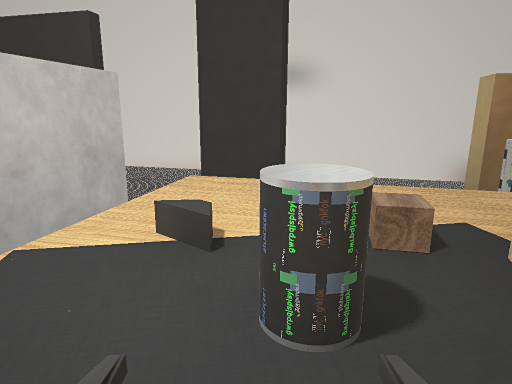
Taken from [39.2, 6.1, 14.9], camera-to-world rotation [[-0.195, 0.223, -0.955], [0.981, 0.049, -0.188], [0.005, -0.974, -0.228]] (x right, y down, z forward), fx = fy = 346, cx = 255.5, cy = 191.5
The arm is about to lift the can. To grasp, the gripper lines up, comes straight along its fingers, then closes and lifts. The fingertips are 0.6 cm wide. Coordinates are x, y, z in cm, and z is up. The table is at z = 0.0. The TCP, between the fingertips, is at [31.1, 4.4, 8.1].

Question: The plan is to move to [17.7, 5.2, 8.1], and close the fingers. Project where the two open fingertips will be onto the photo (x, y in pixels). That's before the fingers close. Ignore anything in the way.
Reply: [252, 219] and [361, 220]

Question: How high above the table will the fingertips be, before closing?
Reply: 8.1 cm

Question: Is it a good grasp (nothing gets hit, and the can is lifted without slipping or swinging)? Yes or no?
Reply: No

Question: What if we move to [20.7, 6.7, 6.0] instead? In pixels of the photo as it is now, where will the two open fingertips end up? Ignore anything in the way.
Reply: [267, 272] and [391, 273]

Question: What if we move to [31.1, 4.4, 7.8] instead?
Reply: [126, 372] and [376, 372]

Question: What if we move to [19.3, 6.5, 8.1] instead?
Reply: [268, 229] and [386, 229]
